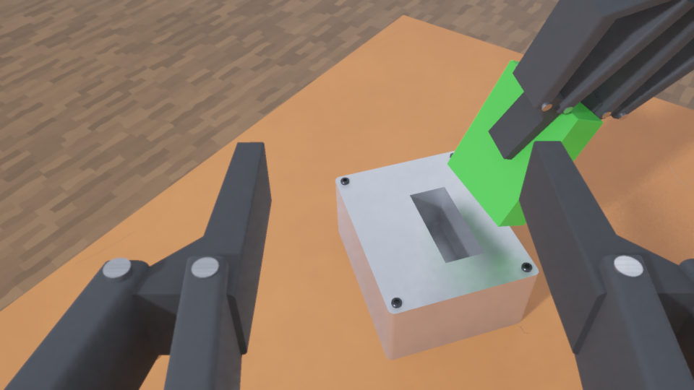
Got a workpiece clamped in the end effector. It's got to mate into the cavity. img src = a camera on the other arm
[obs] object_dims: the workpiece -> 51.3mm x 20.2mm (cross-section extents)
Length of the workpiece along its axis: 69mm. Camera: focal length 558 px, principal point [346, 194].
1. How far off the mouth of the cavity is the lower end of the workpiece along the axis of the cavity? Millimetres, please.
16.6 mm

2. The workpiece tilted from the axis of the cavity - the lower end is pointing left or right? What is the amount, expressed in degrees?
left, 20.3°

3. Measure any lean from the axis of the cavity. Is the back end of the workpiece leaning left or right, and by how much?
Right, 20.3°

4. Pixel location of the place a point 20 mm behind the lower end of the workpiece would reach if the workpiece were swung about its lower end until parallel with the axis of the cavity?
[489, 168]

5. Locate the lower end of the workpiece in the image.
[483, 194]

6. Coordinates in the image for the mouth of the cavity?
[445, 222]

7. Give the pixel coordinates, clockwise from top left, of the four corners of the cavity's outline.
[409, 195], [444, 186], [484, 253], [445, 263]

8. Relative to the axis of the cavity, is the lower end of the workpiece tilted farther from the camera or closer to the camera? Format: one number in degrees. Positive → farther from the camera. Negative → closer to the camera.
-14.5

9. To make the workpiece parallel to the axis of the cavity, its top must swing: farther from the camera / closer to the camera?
closer

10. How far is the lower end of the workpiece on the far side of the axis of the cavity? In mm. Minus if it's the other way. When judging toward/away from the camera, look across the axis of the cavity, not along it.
+11.4

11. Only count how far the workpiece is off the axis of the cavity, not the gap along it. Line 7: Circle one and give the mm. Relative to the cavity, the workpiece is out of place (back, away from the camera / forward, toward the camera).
Back, away from the camera, 11.4 mm

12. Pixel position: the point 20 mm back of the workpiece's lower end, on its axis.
[502, 166]

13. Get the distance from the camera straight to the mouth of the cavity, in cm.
32.6 cm

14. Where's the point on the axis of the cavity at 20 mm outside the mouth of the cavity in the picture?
[448, 198]

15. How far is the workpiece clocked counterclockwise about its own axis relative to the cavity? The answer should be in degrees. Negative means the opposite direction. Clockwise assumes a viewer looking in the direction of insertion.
+8.6

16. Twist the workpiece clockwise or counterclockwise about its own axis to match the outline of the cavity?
clockwise

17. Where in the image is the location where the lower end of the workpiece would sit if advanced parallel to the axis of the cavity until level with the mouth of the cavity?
[479, 214]

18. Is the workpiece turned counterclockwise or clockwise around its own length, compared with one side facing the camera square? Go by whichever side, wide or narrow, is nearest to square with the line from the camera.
clockwise
